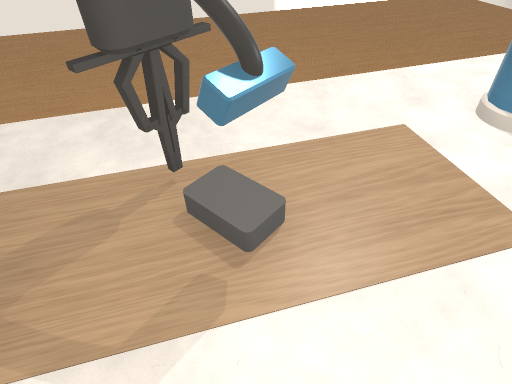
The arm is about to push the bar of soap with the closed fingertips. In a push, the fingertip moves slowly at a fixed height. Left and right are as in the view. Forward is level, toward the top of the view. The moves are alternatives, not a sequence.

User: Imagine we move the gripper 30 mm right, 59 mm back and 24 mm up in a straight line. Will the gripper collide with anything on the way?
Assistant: No

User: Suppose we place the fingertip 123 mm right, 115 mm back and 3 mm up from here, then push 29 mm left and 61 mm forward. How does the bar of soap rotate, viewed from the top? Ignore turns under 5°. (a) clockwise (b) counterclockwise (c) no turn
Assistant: b

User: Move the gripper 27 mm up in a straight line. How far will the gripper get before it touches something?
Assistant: All the way

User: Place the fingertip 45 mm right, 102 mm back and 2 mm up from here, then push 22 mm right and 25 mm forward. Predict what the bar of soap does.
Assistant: It slides, and turns counterclockwise by about 15° (seen from above).

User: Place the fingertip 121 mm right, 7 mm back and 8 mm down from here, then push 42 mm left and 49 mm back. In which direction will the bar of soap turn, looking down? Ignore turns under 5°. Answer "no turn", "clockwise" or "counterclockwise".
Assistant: clockwise

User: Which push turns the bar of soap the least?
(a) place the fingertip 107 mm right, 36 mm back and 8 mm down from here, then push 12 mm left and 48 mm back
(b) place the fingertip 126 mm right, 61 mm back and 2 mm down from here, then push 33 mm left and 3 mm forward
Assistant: (b)

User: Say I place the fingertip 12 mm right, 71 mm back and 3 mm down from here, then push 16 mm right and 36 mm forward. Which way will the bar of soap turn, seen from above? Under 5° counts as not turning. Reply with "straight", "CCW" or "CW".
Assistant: CW

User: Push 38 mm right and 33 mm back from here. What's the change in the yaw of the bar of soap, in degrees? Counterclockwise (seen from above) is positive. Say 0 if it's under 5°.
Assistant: 0

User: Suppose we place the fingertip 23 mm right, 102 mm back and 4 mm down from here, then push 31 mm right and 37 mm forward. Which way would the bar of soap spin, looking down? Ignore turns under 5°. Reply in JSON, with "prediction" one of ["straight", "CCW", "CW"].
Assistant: {"prediction": "straight"}

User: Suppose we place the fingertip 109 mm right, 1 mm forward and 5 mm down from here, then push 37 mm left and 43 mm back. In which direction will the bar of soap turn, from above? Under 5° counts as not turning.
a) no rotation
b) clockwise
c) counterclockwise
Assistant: a

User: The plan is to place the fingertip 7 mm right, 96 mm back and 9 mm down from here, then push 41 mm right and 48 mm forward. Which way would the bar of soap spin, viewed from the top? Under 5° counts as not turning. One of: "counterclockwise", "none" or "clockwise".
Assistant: clockwise

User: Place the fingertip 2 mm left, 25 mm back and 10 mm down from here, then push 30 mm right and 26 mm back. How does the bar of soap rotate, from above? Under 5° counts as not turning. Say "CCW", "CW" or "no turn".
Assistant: CCW

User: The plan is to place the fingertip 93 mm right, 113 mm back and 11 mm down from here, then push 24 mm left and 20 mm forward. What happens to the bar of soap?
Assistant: It slides, and turns clockwise by about 10° (seen from above).
